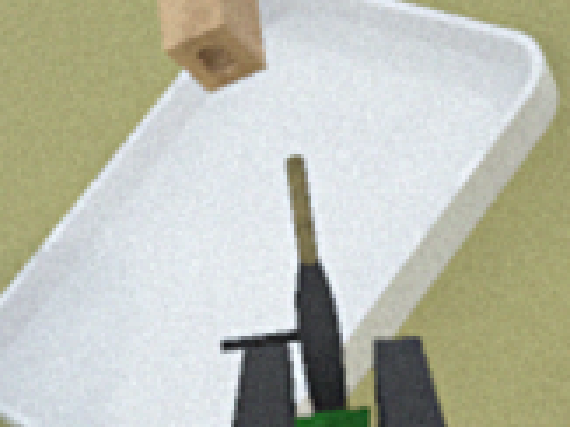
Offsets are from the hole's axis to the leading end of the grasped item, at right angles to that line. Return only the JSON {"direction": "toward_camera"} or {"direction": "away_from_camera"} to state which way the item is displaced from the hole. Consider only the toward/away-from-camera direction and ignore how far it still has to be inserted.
{"direction": "away_from_camera"}
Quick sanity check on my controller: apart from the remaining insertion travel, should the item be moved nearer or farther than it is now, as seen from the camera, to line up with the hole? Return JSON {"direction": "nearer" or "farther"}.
{"direction": "nearer"}
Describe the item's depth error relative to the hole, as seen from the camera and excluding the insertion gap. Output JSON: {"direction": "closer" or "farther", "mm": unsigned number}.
{"direction": "farther", "mm": 3.0}
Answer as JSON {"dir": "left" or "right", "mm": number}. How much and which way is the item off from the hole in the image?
{"dir": "right", "mm": 6.6}
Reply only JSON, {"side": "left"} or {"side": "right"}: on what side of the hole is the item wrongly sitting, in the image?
{"side": "right"}
